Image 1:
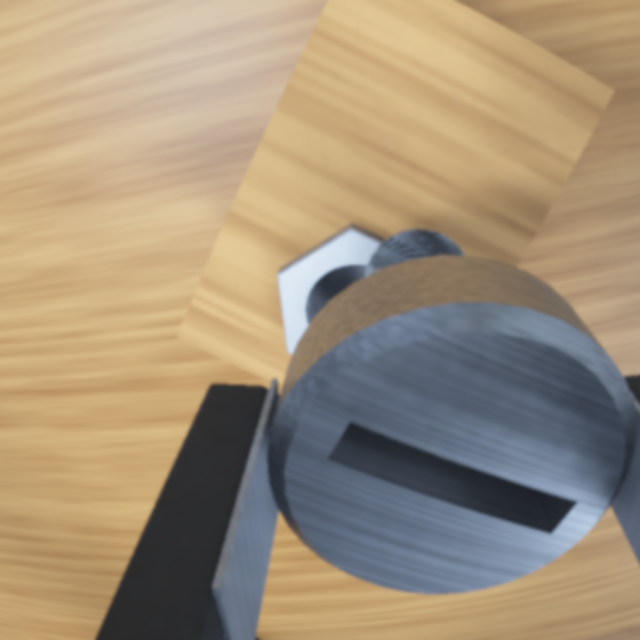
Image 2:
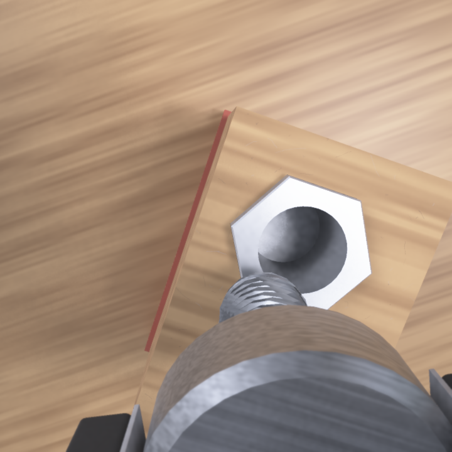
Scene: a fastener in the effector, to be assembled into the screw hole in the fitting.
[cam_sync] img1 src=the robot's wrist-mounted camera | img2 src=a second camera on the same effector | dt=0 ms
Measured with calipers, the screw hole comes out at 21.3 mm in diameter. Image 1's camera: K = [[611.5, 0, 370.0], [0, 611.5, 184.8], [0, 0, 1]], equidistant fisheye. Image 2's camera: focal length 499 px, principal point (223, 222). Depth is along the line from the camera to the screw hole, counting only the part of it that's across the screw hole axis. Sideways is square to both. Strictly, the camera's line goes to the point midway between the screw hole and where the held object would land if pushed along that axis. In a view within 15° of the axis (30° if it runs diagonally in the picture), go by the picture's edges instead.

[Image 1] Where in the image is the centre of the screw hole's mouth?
(357, 312)
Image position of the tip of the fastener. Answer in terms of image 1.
(417, 277)
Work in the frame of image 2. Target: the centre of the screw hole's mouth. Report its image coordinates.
(302, 250)
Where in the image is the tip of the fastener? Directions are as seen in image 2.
(263, 312)
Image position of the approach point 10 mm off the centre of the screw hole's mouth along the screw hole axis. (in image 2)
(311, 260)
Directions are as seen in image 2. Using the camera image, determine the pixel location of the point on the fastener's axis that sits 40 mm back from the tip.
(284, 416)
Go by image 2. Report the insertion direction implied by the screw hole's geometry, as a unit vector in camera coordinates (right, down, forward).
[-0.02, -0.17, 0.99]
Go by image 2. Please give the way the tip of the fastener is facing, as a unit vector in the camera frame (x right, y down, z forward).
[0.00, -0.20, 0.98]
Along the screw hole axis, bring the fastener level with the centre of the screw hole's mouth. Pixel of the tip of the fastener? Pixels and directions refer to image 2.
(259, 301)
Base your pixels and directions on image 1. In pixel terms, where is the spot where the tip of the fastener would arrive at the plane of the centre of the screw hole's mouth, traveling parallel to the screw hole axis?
(415, 262)
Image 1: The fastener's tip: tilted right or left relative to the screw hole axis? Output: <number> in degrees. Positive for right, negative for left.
-2
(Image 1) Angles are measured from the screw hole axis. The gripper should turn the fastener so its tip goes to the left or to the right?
So the tip goes to the right.
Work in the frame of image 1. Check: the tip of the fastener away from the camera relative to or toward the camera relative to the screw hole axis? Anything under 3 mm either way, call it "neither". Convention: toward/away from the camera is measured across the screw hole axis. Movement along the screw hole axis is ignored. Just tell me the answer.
toward
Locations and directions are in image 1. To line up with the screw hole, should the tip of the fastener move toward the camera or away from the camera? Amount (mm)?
away, 11.1 mm
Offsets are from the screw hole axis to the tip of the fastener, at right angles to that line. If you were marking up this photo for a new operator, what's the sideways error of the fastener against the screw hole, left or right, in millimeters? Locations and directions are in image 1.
Right, 11.6 mm
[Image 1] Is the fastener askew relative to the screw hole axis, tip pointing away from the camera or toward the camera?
away
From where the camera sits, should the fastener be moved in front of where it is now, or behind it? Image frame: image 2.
in front
